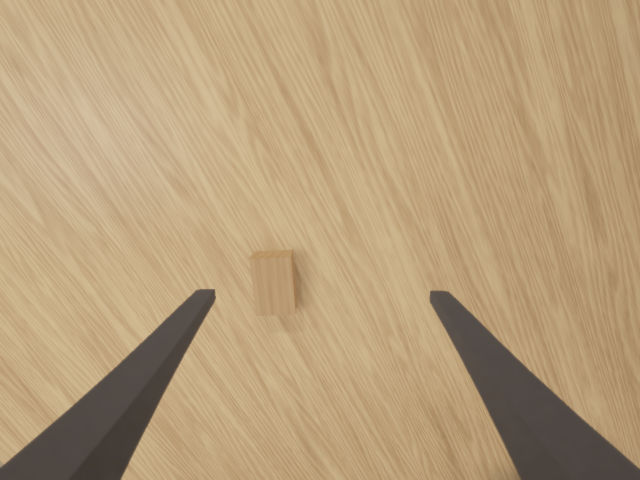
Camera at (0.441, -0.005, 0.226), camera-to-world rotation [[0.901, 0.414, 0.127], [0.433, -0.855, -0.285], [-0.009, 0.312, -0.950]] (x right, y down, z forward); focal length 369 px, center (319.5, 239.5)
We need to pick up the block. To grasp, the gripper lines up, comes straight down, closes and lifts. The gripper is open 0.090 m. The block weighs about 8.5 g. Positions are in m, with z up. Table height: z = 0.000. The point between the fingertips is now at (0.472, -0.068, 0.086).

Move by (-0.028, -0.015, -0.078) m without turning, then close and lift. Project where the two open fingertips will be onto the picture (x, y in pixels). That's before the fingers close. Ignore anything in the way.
(199, 238) and (343, 239)

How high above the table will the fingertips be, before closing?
0.008 m

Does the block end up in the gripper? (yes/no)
no

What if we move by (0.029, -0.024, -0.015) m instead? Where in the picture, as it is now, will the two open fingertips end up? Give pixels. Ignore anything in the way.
(261, 343) and (446, 345)

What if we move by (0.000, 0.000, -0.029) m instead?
(231, 267) and (413, 268)
